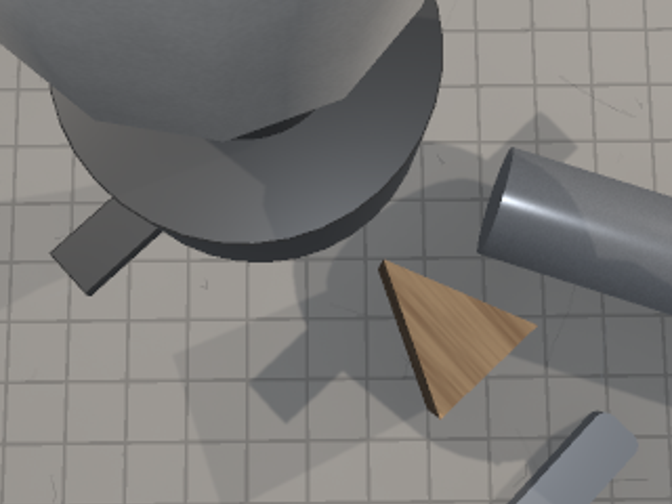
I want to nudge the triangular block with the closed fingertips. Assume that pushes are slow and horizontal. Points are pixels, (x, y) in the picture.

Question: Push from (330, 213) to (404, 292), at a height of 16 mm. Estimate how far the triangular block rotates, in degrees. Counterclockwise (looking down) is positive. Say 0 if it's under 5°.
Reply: 0
